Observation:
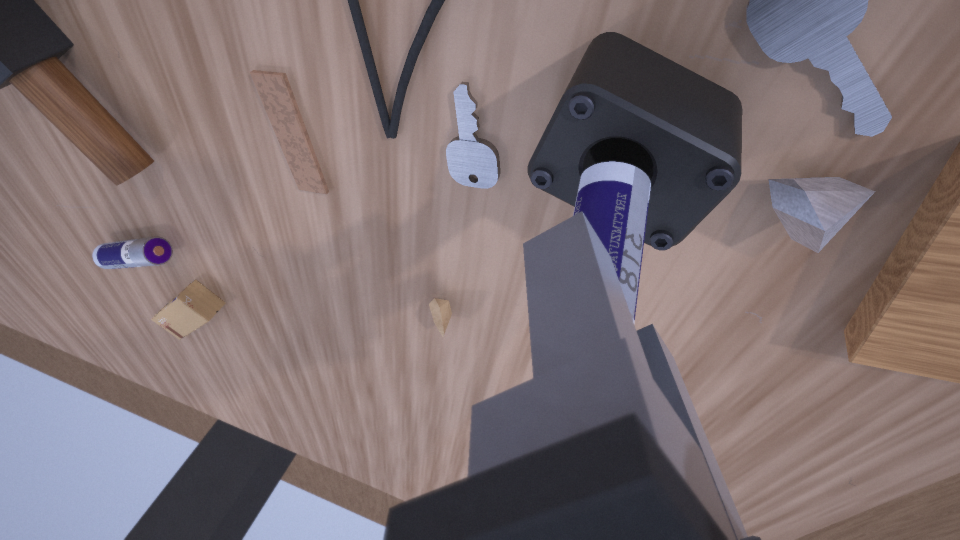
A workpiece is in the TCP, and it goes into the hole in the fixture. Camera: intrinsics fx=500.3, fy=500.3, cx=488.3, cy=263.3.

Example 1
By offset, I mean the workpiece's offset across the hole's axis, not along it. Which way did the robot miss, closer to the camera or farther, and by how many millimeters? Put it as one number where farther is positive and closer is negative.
+1.0 mm
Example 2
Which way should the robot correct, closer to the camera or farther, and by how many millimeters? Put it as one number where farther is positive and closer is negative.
-1.0 mm
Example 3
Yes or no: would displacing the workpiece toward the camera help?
Yes
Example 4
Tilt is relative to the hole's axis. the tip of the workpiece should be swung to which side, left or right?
right
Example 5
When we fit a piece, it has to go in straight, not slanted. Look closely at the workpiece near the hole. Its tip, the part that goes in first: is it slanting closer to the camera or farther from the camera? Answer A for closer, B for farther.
A
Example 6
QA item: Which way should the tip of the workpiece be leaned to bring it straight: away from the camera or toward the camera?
The tip should be leaned 17° away from the camera.
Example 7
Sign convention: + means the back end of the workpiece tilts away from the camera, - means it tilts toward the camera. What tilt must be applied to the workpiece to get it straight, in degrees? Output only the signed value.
-17
